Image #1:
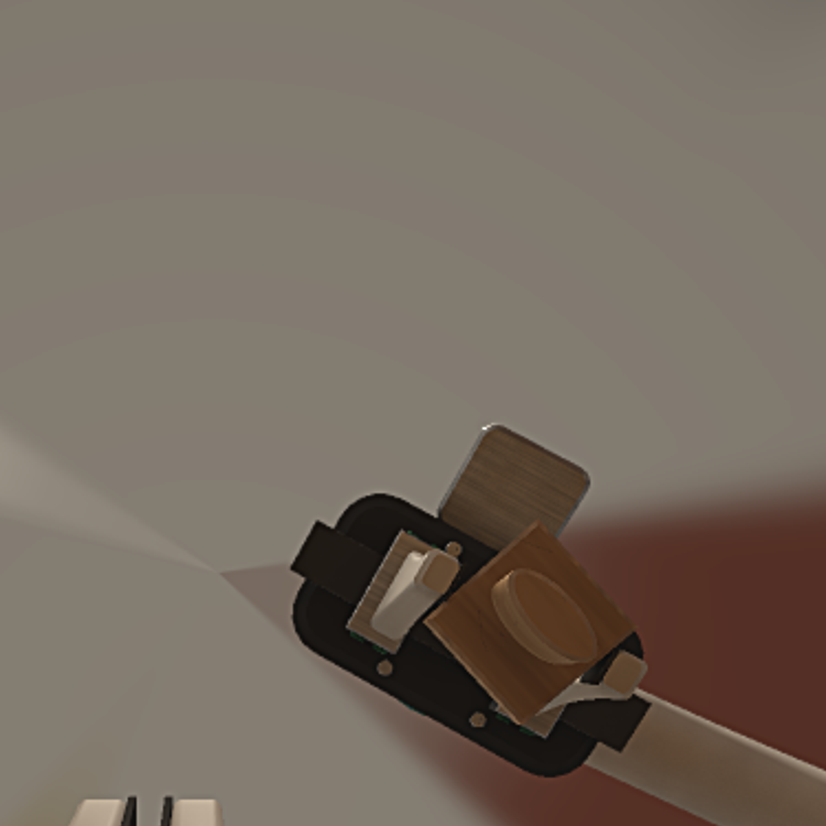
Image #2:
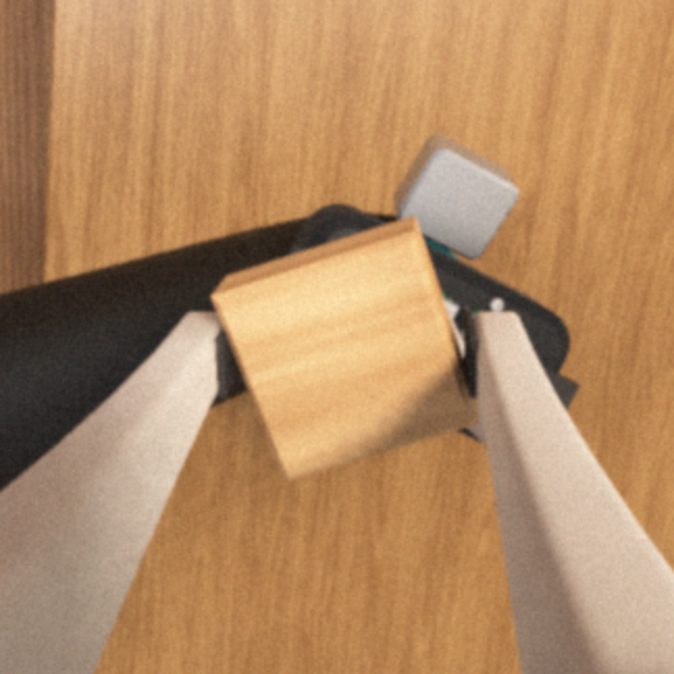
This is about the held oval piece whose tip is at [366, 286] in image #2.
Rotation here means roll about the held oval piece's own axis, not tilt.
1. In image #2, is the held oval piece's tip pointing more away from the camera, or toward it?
away
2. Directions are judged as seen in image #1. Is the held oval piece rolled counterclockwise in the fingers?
no
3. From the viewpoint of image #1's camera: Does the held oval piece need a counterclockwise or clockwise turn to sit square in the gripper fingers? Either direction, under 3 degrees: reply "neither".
counterclockwise
